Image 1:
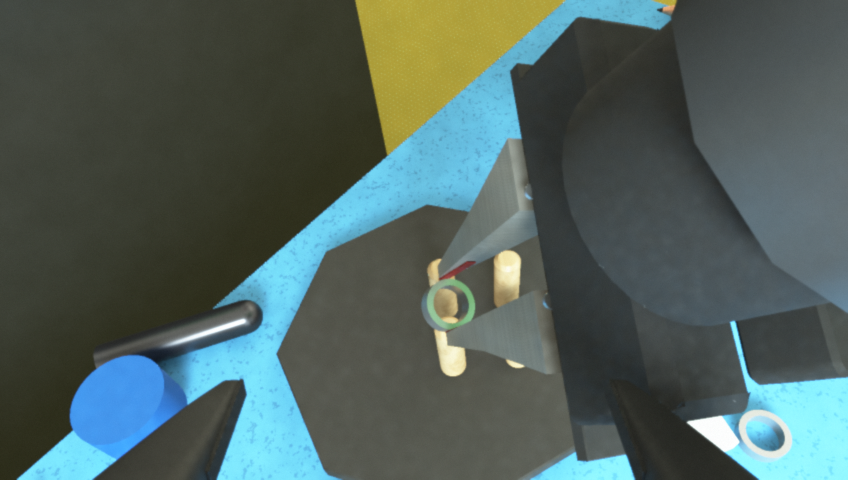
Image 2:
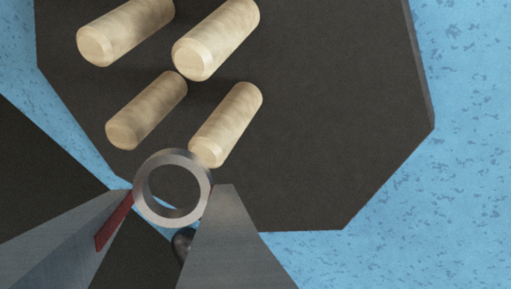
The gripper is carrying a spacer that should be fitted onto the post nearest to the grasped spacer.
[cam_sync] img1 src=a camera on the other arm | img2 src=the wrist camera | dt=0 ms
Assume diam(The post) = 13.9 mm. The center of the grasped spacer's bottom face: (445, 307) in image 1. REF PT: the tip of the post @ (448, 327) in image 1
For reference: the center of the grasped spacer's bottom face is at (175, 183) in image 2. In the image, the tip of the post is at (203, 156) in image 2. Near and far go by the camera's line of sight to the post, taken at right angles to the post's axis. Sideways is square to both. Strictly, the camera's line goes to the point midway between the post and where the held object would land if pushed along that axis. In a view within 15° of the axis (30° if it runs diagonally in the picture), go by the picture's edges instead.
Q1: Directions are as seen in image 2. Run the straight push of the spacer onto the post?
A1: No. Swing the spacer's back end 4 deg to the left and 32 deg away from the viewer, pivoting on its leading end. Move the spacer 2 mm to the right and 2 mm toward the viewer. Then slide it straight on.
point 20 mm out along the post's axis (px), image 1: (445, 306)
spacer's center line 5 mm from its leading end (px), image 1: (449, 305)
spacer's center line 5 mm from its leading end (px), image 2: (173, 188)
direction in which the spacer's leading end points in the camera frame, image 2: [-0.02, -0.24, 0.97]
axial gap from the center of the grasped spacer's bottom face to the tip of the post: 15 mm
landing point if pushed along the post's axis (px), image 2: (196, 155)
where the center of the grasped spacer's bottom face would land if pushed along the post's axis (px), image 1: (447, 322)
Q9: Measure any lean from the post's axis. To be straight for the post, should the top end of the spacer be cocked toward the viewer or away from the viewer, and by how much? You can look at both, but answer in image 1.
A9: Away from the viewer, 22°
